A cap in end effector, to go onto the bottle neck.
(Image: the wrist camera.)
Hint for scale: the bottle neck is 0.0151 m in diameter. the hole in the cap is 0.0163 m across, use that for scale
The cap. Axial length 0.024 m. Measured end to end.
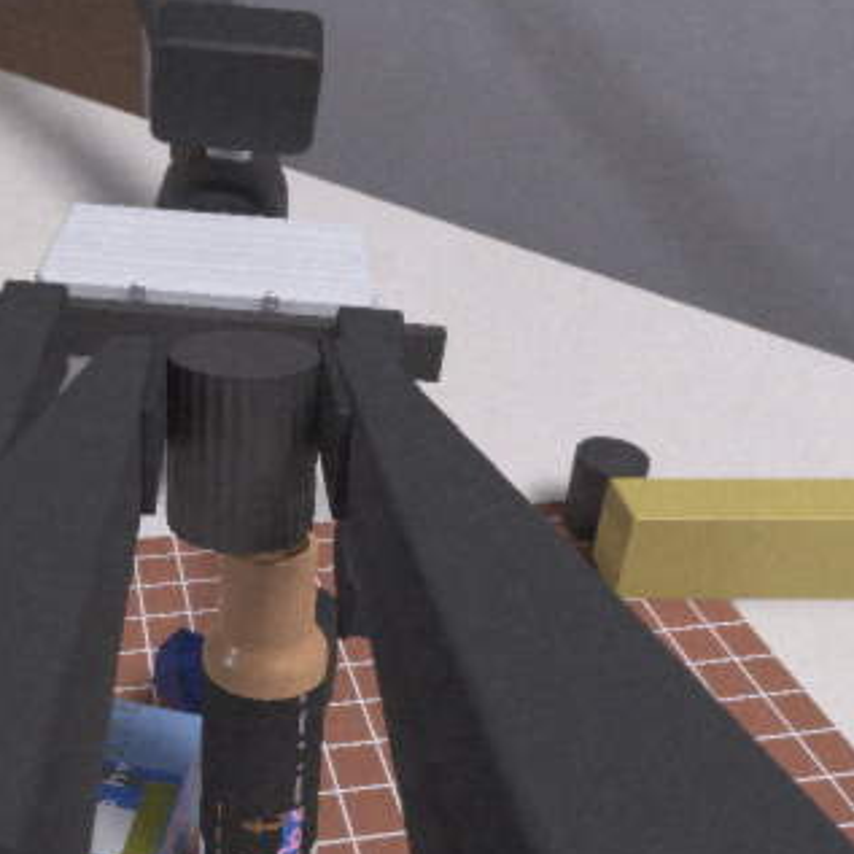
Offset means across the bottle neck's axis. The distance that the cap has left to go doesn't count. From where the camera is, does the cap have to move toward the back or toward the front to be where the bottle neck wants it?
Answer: back
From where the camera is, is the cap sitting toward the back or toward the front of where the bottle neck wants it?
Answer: front
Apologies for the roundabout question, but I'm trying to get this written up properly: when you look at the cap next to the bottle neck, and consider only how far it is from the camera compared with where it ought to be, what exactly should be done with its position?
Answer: Move it farther from the camera
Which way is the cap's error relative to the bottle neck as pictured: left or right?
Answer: Left
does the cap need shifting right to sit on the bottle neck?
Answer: yes
